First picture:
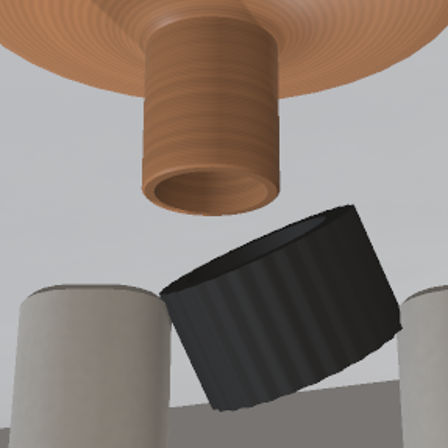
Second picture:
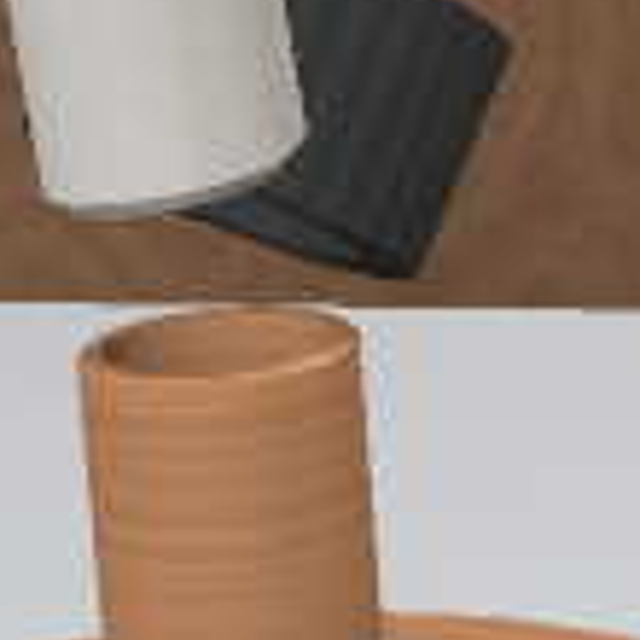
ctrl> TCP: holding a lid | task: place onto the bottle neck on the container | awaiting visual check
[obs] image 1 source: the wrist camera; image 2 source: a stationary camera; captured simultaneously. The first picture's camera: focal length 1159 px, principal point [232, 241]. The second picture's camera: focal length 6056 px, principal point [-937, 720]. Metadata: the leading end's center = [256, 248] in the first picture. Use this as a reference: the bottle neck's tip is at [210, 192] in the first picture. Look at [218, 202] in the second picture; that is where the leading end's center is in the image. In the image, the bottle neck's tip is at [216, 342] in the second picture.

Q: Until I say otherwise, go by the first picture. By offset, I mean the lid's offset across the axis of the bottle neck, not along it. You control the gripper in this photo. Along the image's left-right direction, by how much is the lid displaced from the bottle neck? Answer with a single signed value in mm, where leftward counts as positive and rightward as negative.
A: -4.1 mm

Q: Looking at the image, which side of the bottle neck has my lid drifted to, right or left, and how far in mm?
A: Right, 4.1 mm
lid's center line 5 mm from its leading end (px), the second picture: [260, 100]

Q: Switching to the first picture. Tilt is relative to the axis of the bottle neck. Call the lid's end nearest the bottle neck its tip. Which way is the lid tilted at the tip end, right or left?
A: Left

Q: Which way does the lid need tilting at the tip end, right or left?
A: Right
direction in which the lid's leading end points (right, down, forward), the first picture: [-0.41, -0.91, -0.08]
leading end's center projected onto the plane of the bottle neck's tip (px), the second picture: [228, 318]

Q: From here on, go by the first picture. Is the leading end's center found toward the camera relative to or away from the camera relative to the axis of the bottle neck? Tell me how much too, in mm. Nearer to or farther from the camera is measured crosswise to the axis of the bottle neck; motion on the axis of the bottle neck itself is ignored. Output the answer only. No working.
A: toward, 0.3 mm

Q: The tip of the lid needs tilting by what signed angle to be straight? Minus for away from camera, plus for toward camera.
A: -24°

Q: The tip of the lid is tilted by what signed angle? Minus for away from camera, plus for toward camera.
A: +24°
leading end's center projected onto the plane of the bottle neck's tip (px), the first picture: [255, 191]
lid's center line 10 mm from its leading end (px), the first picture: [301, 349]
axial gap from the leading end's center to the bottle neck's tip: 5.5 mm

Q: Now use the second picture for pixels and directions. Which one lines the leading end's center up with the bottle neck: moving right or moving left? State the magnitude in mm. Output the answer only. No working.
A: left, 0.6 mm

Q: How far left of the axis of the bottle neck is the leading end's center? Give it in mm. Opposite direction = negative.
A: -0.6
